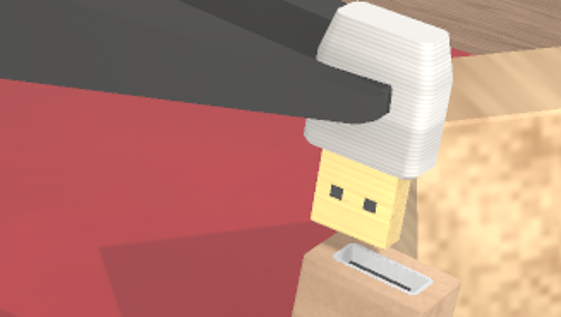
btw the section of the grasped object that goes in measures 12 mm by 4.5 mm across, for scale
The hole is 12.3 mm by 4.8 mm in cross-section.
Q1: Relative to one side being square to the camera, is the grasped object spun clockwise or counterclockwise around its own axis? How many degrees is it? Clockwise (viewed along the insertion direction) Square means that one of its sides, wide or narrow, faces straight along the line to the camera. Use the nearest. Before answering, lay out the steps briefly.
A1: Across its tip, its midline runs from (317, 215) to (392, 245)
Square to the camera, that would run from (311, 222) to (397, 238)
So it's rolled about 25° clockwise
Answer: 25° clockwise

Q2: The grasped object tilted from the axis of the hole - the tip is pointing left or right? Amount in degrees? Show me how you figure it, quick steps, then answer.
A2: Tip at (354, 230)
30 mm back along its center line: (391, 29)
If it were straight, that would be at (396, 34)
The difference has a component of 5.7 px left
At about 7.64 px/mm, that's 5.7 / 7.64 = 0.7 mm
Its tail end leans asin(0.7 / 30) = 1° that way, so its tip points right
Answer: 1° right

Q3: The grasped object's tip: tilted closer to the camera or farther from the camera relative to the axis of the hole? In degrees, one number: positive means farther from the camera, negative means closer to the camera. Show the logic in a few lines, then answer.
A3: If it were straight, the grasped object would be seen about 61° from end-on
It's seen about 63° from end-on
Its tail end leans 63 - 61 = 2° farther from the camera, so its tip points closer to the camera
Answer: -2

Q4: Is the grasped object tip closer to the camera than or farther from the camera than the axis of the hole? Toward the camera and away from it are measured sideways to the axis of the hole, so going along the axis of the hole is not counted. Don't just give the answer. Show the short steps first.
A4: Tip at (354, 230), hole at (382, 268)
Gap along the axis ≈ 2.9 mm
Pushed straight in, it lands at (350, 248)
Its miss has a component of 13.2 px farther from the camera
Scale that way ≈ 3.62 px/mm
Offset = 13.2 / 3.62 = 3.6 mm
Answer: Farther

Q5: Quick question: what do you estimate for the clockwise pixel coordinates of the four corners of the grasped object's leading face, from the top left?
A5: (309, 220), (325, 210), (399, 240), (384, 251)

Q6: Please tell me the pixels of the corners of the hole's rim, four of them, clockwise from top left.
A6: (335, 257), (353, 245), (429, 280), (413, 293)

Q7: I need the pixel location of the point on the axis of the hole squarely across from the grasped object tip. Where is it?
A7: (386, 250)
